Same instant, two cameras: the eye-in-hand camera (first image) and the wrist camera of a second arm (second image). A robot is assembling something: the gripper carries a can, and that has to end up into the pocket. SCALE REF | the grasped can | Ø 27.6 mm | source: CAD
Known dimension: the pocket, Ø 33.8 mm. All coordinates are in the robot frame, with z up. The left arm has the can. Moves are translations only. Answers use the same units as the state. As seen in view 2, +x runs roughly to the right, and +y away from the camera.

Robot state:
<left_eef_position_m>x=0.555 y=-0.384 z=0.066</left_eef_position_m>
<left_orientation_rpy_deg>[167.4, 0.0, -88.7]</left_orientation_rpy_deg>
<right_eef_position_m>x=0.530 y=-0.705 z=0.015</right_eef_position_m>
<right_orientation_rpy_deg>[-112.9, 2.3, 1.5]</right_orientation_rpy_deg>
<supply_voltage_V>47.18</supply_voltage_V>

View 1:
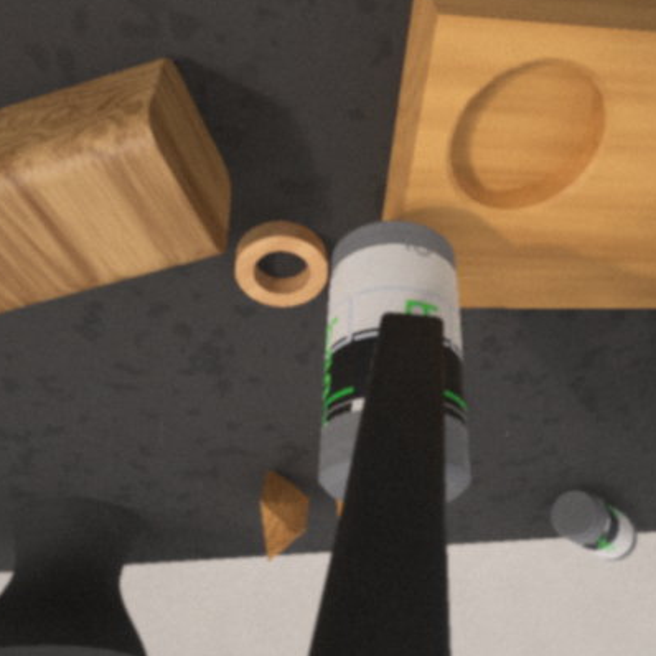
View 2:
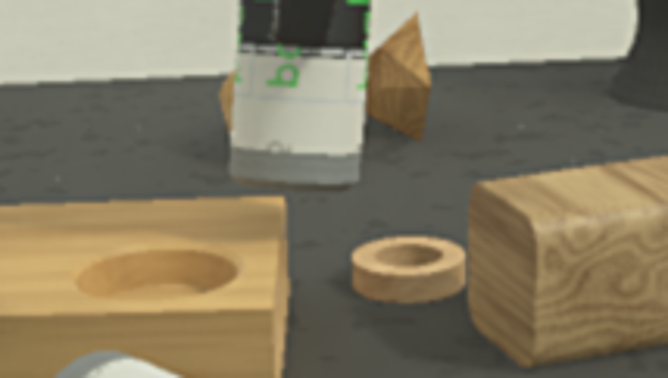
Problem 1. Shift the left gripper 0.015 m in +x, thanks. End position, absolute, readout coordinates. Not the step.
x=0.570 y=-0.384 z=0.066
